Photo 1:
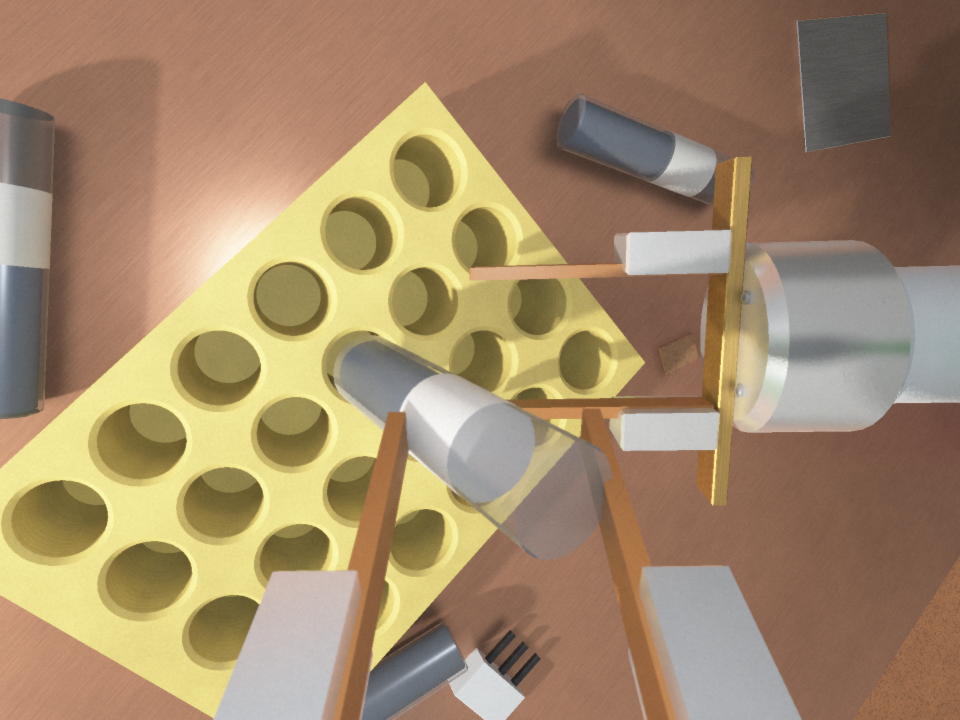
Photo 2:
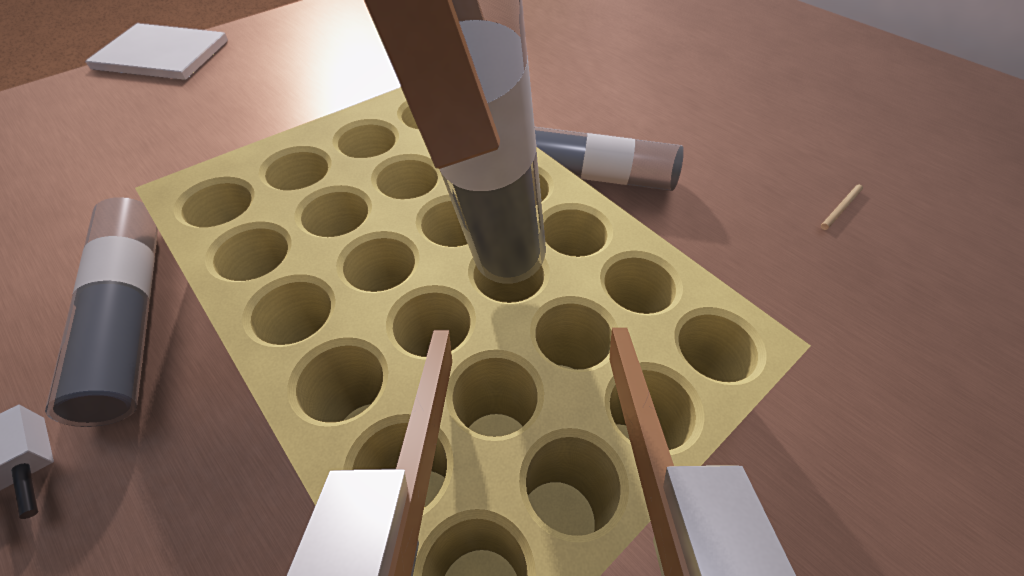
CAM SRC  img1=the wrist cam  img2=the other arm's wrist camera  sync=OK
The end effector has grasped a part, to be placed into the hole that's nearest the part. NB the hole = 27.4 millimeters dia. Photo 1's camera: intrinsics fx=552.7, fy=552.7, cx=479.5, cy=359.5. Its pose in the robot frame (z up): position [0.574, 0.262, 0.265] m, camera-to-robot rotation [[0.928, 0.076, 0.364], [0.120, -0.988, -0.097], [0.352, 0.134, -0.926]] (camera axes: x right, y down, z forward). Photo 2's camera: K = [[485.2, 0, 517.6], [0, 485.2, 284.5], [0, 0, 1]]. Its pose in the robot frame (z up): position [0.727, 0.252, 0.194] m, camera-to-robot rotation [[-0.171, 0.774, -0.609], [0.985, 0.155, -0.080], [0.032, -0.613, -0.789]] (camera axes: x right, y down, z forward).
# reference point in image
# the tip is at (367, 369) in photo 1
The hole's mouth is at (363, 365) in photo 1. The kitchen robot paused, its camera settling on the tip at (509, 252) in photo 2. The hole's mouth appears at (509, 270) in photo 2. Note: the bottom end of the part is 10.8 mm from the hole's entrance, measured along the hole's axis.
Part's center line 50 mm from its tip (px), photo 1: (431, 412)
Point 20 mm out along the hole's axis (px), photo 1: (371, 373)
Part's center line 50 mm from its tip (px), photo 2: (488, 162)
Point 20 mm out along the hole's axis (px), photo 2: (510, 234)
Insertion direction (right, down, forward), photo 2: [-0.03, 0.61, 0.79]
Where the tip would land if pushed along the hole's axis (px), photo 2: (509, 270)
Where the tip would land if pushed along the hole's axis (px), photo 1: (363, 365)
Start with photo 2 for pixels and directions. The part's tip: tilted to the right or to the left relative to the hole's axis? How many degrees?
Right, 7.4°
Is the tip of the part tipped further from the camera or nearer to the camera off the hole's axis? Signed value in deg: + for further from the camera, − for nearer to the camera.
12.4
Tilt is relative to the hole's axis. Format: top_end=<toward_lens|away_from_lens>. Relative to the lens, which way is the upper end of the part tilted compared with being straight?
top_end=toward_lens
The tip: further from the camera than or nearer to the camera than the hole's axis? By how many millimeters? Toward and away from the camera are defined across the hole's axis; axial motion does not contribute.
0.0 mm
